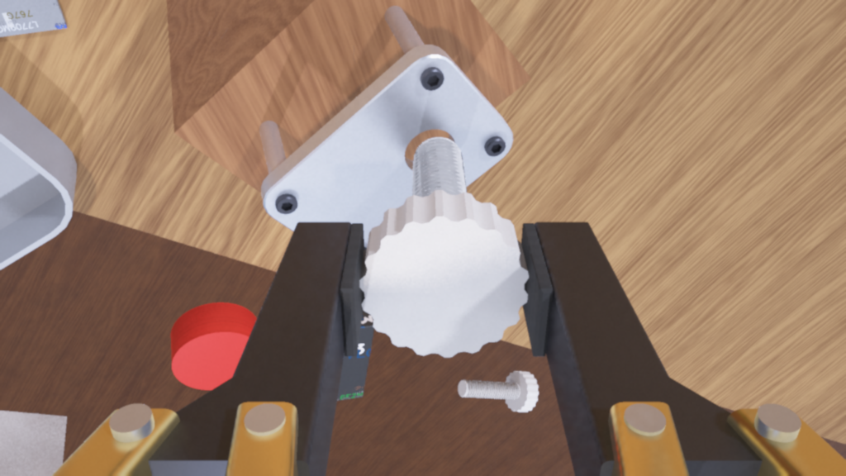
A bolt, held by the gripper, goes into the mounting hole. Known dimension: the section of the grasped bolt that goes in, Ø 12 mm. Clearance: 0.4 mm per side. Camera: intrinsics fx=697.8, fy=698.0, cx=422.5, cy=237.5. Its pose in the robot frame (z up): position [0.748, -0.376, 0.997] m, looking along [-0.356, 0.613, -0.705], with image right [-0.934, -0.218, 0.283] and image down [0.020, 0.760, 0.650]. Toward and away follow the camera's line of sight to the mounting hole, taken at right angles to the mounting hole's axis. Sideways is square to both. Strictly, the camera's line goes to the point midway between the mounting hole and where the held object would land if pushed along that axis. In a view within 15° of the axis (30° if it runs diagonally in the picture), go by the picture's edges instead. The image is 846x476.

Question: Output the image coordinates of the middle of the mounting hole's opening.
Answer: x=430, y=152
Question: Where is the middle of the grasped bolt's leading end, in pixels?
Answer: x=438, y=159
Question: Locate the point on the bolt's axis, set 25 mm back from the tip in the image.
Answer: x=440, y=208
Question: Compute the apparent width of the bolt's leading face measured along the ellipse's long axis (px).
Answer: 48
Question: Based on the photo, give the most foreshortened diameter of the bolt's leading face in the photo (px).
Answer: 44
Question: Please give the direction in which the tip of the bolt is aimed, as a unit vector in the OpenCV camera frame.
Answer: [0.00, -0.50, 0.87]
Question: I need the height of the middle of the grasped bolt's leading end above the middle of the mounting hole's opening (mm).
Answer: 2
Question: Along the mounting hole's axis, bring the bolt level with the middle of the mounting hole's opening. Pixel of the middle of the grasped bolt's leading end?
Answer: x=435, y=154
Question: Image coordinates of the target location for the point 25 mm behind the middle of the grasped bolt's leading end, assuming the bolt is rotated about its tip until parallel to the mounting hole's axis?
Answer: x=473, y=226
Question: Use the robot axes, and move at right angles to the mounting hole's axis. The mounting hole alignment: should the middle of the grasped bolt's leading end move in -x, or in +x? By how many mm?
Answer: 1 mm +x
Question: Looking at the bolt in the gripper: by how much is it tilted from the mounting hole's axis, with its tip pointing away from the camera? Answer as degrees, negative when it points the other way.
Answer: 18
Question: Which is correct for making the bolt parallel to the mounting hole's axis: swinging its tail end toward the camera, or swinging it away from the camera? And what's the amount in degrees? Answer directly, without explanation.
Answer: 18 degrees away
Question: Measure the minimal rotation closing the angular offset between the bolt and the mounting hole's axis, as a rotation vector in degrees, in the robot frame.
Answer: [-9, -19, 0]
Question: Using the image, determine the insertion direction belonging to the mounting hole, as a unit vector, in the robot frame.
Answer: [0.00, 0.00, -1.00]
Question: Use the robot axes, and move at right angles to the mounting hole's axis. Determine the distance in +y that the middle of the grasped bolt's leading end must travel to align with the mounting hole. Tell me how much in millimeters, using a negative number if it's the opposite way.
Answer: -1
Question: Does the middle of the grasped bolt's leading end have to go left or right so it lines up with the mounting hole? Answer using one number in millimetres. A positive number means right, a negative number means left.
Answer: -1
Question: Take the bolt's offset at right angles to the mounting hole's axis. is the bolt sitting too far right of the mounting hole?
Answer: yes
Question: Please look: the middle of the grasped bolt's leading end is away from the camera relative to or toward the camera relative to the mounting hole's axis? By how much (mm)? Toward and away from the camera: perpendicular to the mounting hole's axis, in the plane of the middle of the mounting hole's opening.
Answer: 1 mm away
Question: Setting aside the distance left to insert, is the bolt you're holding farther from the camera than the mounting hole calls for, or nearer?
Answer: Farther
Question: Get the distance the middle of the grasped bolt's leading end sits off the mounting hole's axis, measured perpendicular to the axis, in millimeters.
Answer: 2
